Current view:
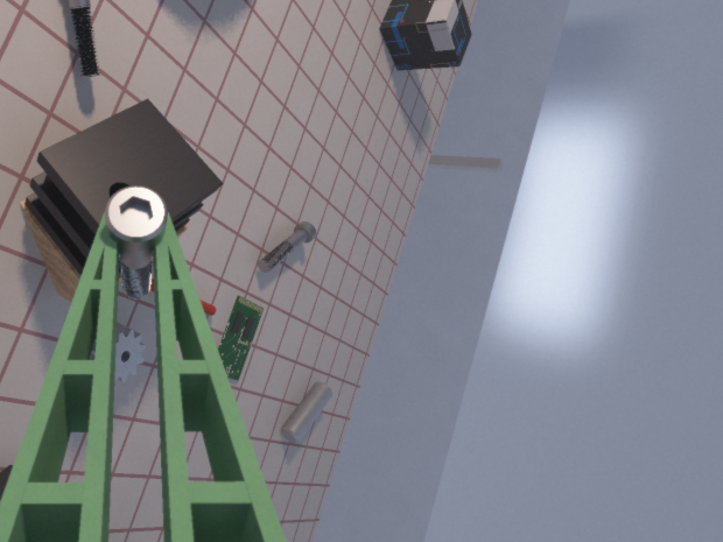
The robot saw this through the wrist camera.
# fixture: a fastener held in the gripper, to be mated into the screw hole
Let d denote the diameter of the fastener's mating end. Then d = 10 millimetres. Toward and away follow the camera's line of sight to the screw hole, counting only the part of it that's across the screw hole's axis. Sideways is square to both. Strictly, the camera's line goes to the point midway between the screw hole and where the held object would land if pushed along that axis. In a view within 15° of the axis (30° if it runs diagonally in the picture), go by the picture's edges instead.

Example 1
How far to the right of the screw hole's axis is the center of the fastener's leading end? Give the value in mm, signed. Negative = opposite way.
24.0
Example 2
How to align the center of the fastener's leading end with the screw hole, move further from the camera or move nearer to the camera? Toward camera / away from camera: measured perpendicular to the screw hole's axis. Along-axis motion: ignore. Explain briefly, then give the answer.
Leading end at [136, 285], screw hole at [122, 194]
Gap along the axis ≈ 5.0 mm
Pushed straight in, it lands at [131, 290]
Its miss has a component of 71.9 px nearer to the camera
Scale that way ≈ 2.31 px/mm
Offset = 71.9 / 2.31 = 31.1 mm
Answer: Further
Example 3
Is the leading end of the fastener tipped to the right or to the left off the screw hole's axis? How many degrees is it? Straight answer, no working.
14 deg right
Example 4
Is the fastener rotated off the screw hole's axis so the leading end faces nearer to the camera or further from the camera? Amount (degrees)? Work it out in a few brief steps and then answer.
Leading end at [136, 285]
50 mm back along its center line: [136, 225]
If it were straight, that would be at [195, 222]
The difference has a component of 31.4 px nearer to the camera
At about 3.14 px/mm, that's 31.4 / 3.14 = 10.0 mm
Its back end leans asin(10.0 / 50) = 12° that way, so its leading end points further from the camera
Answer: 12 deg further
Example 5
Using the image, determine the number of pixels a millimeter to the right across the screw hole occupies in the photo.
2.5
